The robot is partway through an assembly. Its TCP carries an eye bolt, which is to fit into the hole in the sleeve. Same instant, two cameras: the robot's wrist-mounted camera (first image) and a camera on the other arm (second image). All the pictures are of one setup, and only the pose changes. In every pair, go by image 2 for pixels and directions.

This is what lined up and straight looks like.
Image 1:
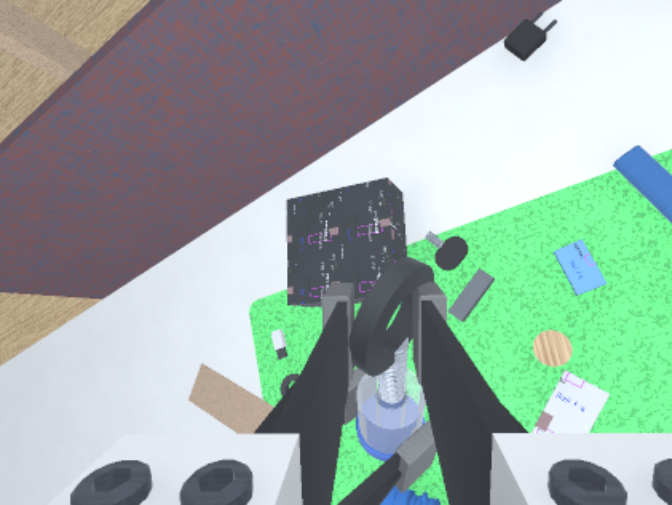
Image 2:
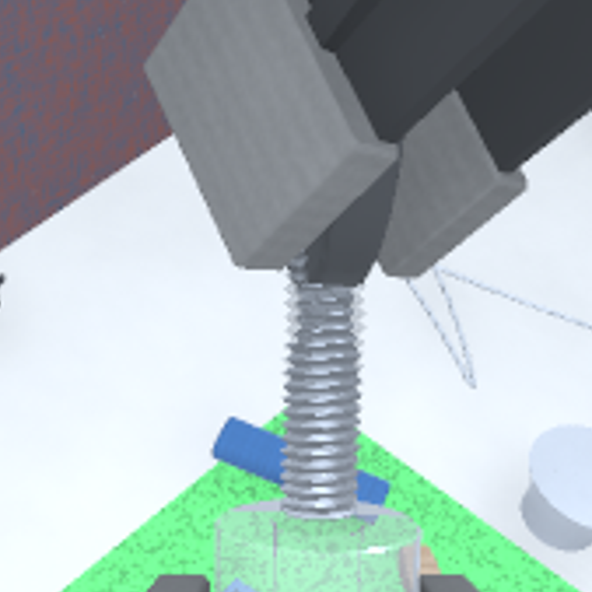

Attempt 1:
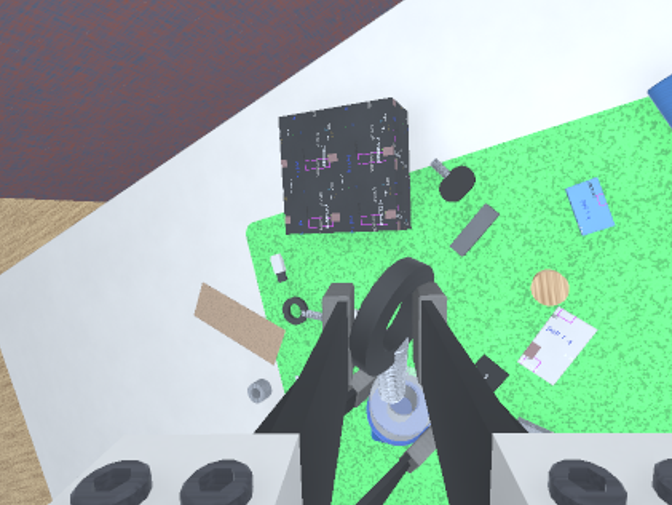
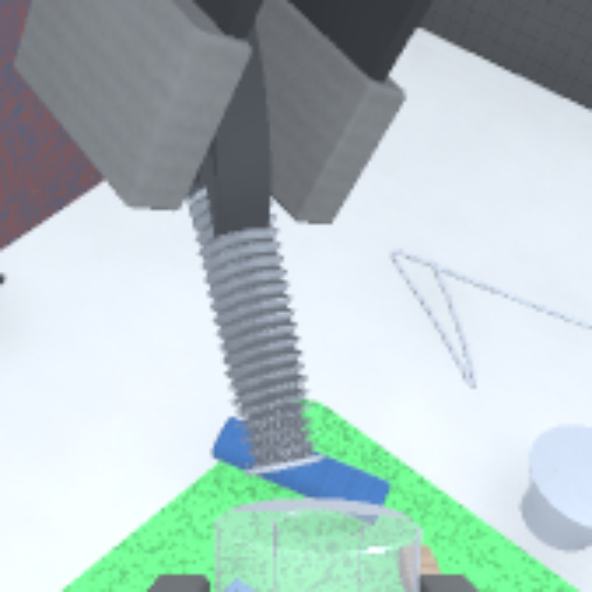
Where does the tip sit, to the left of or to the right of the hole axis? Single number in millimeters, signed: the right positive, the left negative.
-4.2
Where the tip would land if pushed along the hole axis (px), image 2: (284, 526)
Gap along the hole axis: 7.3 mm

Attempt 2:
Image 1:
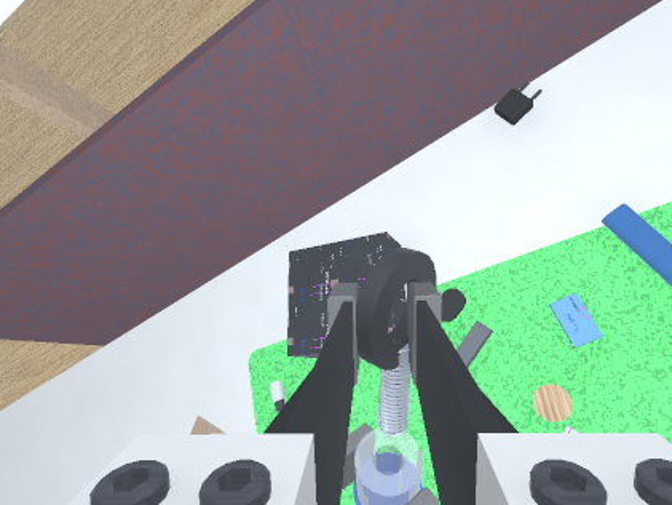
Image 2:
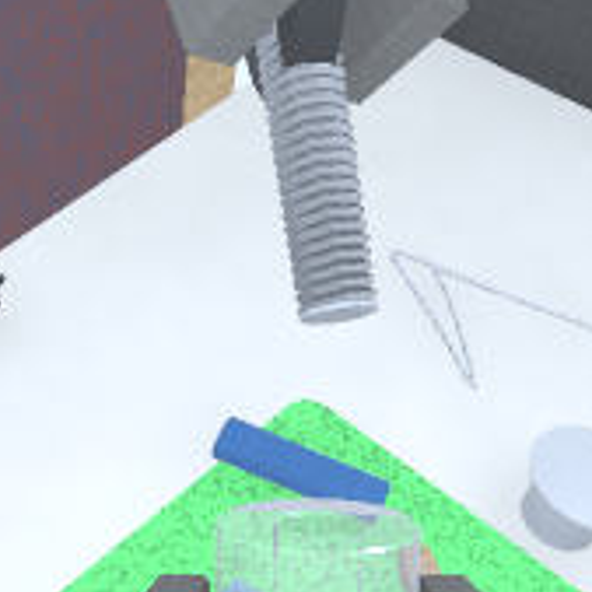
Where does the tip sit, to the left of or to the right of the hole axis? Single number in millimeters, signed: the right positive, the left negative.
1.7
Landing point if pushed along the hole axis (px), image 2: (331, 521)
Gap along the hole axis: 25.3 mm

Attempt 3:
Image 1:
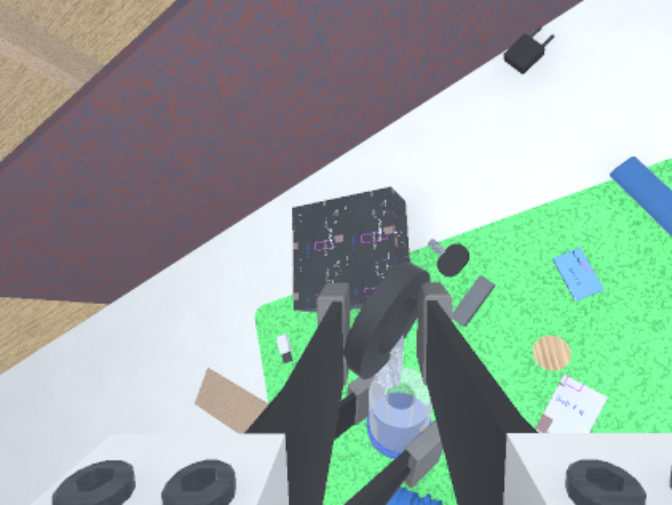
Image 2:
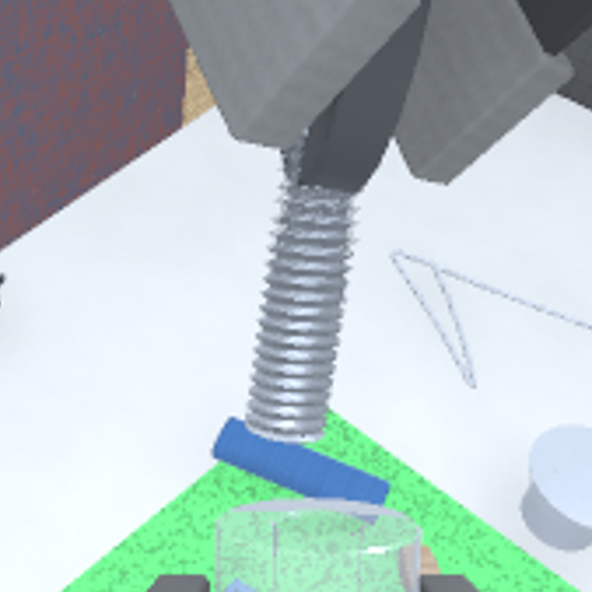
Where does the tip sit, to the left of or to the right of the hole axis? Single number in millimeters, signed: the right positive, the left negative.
-4.5
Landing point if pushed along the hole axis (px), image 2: (282, 526)
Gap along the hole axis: 11.8 mm

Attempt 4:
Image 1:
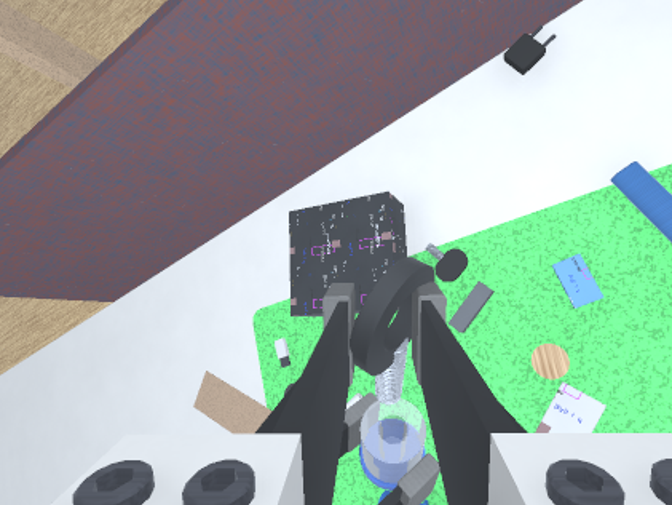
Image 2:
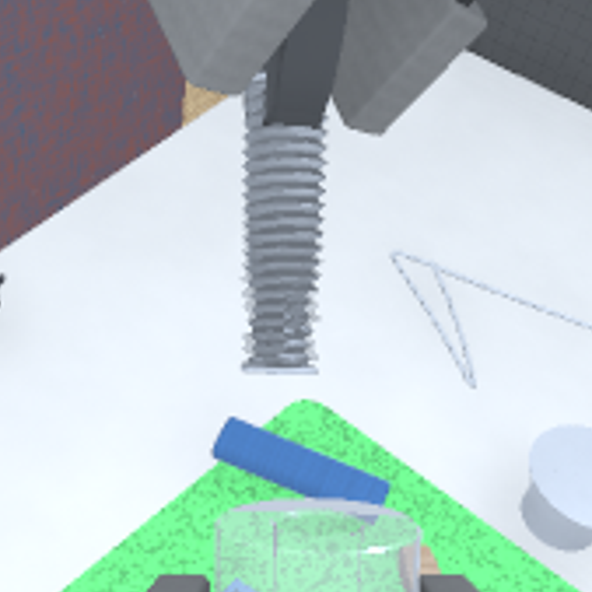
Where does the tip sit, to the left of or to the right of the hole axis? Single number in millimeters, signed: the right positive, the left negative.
-5.3
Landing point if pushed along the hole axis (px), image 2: (276, 516)
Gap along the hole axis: 18.3 mm

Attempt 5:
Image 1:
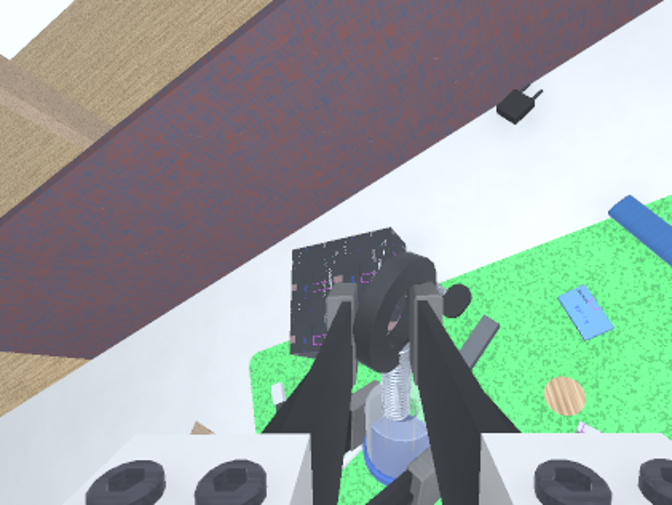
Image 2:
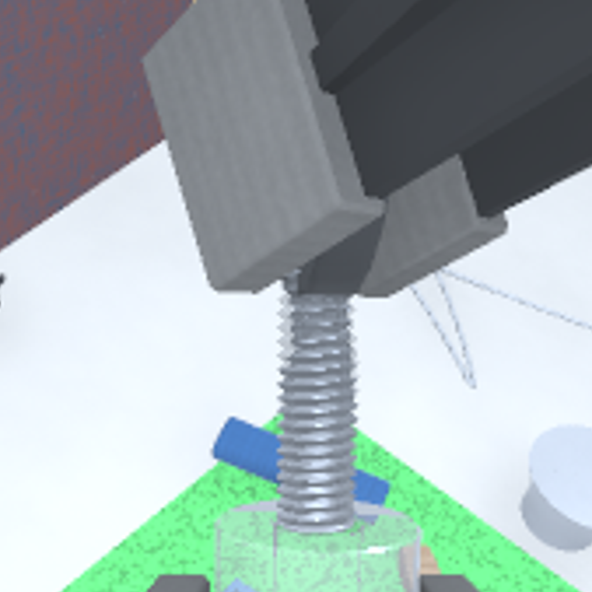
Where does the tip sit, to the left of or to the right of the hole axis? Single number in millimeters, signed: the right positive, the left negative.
-0.3
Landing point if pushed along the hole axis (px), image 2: (315, 526)
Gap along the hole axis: 0.2 mm
